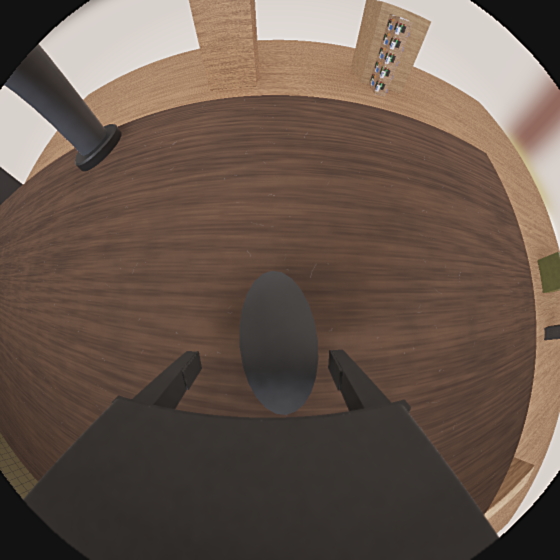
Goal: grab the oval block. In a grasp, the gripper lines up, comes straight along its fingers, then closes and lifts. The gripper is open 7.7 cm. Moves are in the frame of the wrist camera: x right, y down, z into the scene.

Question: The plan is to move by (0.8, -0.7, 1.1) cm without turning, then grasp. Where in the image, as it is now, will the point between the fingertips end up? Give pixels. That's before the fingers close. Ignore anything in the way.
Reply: (276, 344)

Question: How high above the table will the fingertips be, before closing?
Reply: 2.0 cm

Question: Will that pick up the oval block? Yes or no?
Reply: Yes
